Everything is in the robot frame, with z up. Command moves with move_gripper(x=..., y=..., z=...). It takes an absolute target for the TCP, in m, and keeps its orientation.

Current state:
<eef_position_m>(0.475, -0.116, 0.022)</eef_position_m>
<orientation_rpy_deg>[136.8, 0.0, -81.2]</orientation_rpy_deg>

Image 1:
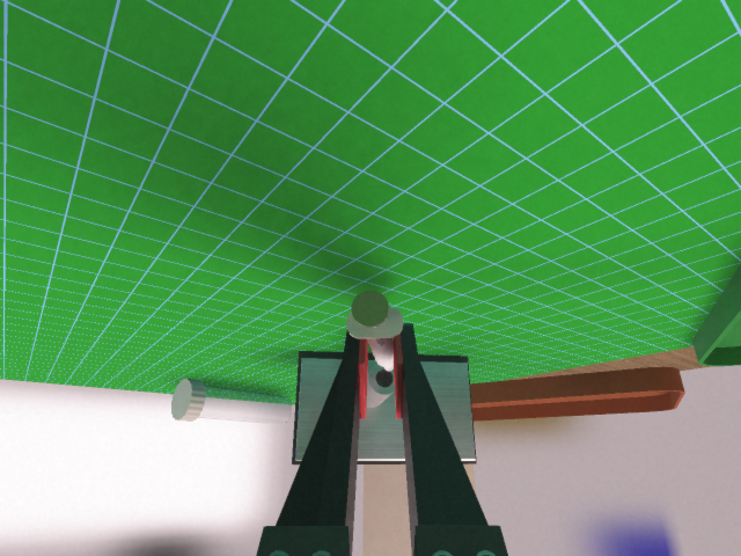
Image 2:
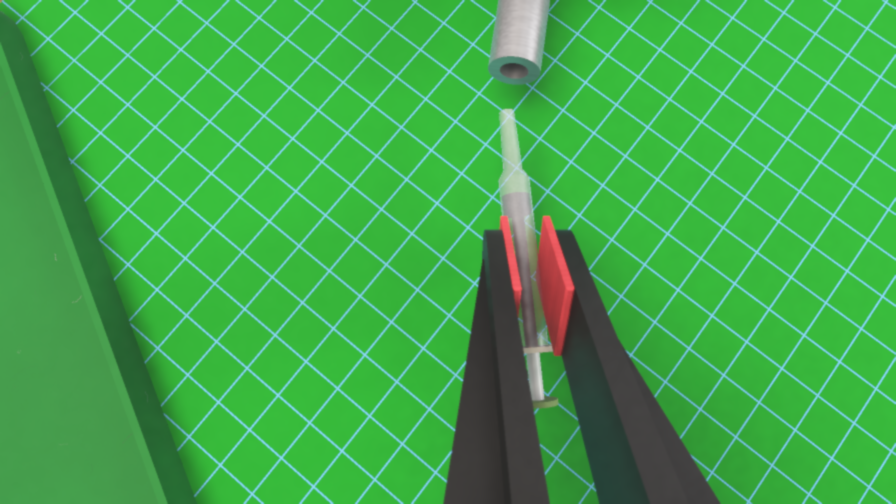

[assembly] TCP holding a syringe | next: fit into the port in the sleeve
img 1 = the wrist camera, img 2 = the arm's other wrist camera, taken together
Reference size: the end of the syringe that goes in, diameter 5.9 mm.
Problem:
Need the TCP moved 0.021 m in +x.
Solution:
move_gripper(x=0.496, y=-0.116, z=0.022)
